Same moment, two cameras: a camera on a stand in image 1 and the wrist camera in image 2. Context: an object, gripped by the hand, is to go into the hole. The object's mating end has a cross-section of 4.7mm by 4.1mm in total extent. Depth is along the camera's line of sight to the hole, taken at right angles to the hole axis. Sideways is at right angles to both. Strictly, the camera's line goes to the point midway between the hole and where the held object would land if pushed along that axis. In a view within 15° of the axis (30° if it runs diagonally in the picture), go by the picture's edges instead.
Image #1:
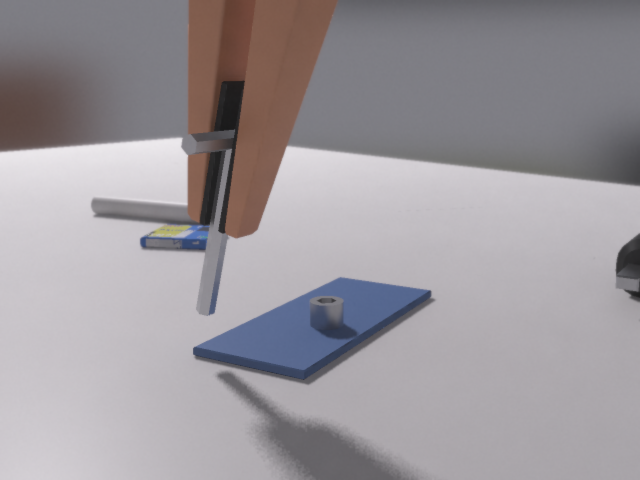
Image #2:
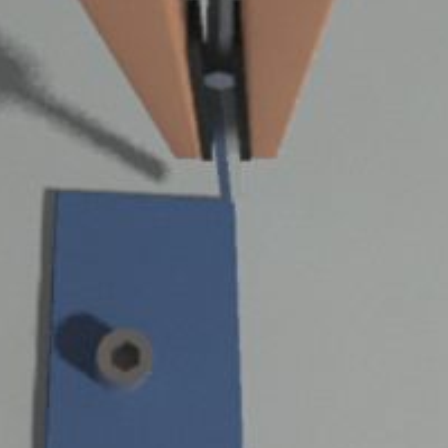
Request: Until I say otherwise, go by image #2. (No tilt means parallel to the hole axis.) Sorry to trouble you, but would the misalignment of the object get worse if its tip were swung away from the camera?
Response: Yes
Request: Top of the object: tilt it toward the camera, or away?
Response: Away
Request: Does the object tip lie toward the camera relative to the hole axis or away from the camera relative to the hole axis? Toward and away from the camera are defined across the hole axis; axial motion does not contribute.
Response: away
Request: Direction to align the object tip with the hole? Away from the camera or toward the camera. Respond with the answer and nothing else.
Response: toward
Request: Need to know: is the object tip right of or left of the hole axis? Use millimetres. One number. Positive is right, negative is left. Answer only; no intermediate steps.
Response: +4.6
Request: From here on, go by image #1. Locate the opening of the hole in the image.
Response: [326, 300]
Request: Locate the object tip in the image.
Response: [205, 312]
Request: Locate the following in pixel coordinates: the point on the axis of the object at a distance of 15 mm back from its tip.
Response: [214, 256]
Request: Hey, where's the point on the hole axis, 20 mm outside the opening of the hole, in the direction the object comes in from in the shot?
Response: [326, 226]
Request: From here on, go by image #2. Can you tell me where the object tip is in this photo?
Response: [232, 191]
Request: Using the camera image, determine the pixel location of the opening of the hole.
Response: [125, 356]
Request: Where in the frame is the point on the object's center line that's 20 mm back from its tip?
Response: [227, 141]
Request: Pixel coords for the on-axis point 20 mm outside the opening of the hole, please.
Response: [140, 320]
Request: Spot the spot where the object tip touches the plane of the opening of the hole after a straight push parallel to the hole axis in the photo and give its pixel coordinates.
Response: [230, 195]
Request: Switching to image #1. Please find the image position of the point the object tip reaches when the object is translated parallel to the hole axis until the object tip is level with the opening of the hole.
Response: [205, 320]
